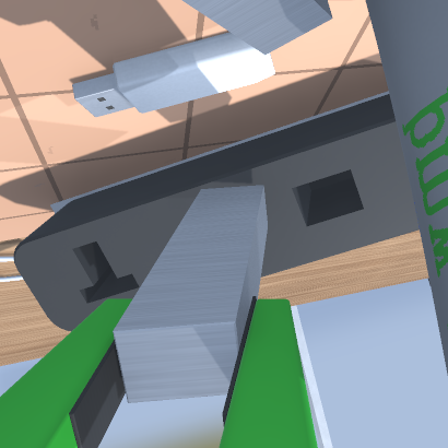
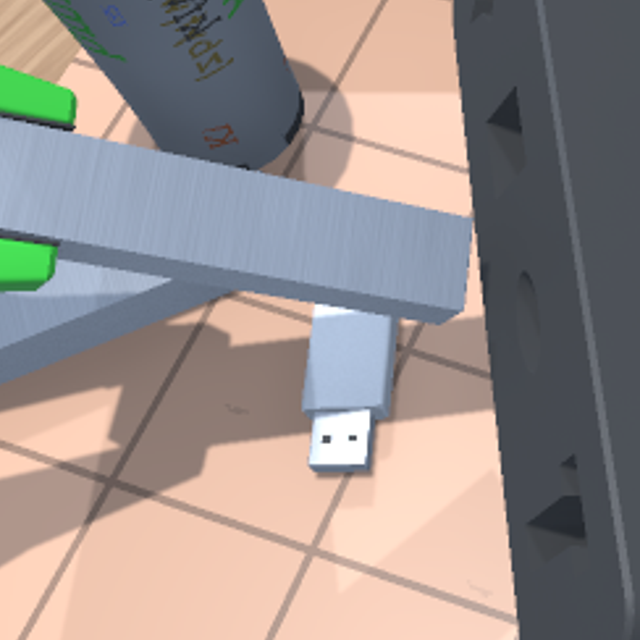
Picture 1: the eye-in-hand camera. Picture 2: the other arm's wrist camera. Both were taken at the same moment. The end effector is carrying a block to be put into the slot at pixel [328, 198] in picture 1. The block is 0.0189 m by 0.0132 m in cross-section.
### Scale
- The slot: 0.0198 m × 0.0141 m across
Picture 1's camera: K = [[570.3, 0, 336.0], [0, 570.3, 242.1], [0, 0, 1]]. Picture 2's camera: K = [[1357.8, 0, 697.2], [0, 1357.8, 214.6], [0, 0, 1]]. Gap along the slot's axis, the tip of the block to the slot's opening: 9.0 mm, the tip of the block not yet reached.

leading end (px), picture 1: (235,207)
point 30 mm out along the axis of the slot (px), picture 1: (326,236)
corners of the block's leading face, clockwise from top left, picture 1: (201,188), (263,184), (268,225), (206,230)
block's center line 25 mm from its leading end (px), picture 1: (226,233)
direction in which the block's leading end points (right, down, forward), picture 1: [-0.07, -0.33, 0.94]
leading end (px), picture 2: (457,272)
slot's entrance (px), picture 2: (505,143)
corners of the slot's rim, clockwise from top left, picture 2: (515,85), (526,164), (495,200), (486,122)
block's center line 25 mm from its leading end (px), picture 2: (332,248)
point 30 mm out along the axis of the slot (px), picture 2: (366,115)
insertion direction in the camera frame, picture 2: [0.82, 0.15, 0.55]
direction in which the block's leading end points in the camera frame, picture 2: [0.87, 0.20, 0.45]
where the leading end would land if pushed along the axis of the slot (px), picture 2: (498,278)
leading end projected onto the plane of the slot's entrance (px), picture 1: (239,197)
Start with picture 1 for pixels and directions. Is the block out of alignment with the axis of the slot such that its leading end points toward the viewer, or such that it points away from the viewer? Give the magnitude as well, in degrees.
6° away
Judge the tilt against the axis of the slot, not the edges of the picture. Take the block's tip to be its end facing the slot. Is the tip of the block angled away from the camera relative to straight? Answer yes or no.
yes
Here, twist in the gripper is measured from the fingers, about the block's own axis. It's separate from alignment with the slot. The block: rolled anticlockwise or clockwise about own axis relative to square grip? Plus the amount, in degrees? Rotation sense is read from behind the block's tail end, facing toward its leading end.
3° anticlockwise
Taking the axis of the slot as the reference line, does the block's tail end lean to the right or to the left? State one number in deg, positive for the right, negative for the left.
3
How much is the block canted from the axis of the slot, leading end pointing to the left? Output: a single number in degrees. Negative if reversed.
3
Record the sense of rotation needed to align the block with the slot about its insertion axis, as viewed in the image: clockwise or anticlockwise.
anticlockwise
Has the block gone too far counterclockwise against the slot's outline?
No
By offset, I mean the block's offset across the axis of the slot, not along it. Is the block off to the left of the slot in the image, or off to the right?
It's off to the left.
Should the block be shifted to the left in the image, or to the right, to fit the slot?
It should be shifted to the right.
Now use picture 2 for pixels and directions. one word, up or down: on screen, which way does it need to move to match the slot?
up
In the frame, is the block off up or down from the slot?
down
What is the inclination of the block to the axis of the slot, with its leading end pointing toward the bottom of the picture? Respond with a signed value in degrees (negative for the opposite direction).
3
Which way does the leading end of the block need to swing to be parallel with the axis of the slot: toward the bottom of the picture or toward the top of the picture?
up
